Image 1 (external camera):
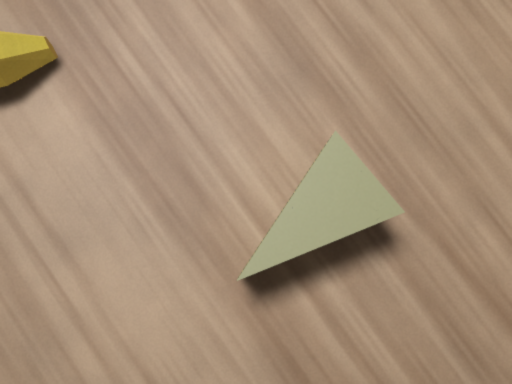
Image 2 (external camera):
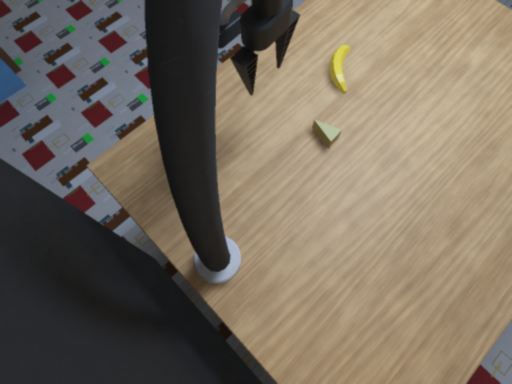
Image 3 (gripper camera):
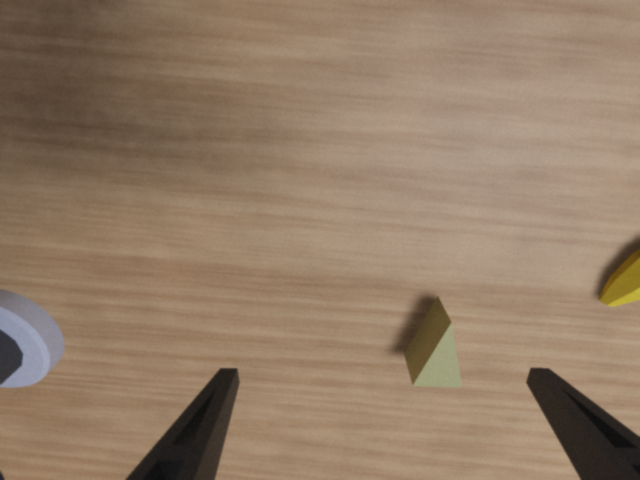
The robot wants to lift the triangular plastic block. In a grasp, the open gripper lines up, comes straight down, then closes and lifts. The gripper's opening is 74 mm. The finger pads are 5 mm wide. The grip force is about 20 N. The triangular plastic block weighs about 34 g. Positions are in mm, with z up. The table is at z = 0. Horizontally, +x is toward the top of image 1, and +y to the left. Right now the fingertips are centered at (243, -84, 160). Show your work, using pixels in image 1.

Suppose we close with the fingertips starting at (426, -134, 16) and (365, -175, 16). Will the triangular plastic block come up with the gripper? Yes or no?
Open fingertips: (326, 84) and (437, 238)
Their height above the table: 16 mm
Way in: clear.
Between the pads: nothing. They close 7 mm to the side of it.
Answer: No
